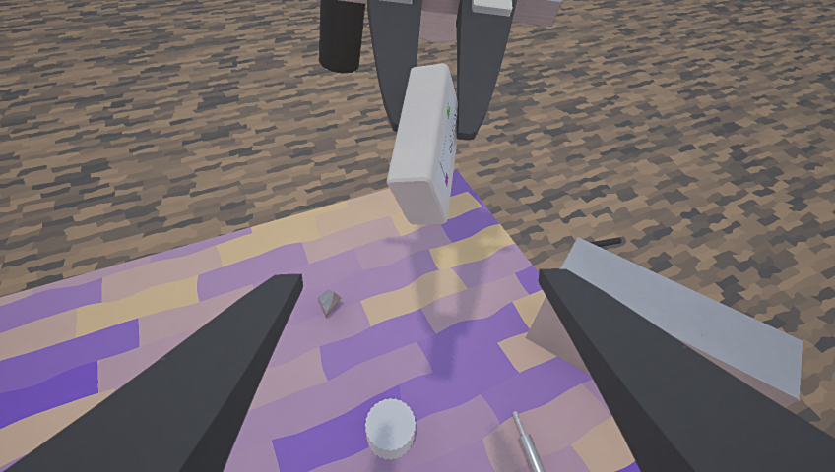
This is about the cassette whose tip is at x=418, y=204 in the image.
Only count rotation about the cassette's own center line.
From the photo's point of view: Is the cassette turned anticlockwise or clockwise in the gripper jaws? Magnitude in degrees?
21 deg anticlockwise

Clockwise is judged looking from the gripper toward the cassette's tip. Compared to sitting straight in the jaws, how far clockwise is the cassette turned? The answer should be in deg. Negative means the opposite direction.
+21

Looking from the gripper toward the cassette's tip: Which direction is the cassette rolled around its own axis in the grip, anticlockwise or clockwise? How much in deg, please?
21 deg clockwise

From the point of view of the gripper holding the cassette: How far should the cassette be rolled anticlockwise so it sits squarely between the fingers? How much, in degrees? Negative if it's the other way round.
+21
